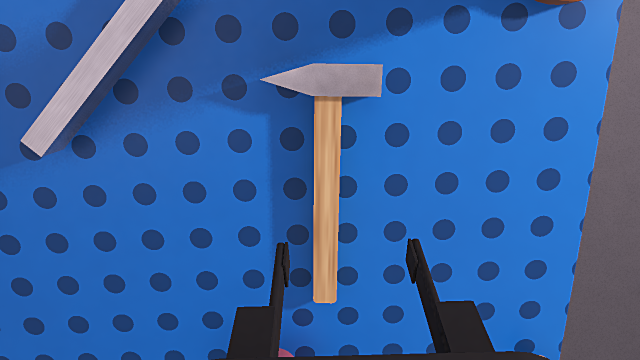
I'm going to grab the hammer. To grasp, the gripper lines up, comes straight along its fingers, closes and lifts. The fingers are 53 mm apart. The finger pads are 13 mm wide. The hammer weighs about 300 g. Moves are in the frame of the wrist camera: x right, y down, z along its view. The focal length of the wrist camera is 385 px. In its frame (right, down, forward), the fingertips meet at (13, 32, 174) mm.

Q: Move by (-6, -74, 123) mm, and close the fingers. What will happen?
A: It's held firmly, and lifts cleanly.

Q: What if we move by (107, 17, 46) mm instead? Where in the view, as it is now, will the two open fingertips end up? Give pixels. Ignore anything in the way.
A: (483, 267) and (577, 264)

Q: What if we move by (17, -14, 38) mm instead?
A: (325, 213) and (421, 211)

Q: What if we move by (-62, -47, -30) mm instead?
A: (115, 141) and (257, 136)

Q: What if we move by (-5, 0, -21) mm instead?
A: (271, 262) and (404, 258)

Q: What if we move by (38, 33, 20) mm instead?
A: (367, 309) and (473, 306)

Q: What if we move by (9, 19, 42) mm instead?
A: (310, 271) and (405, 269)

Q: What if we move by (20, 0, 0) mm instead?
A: (333, 252) and (451, 249)
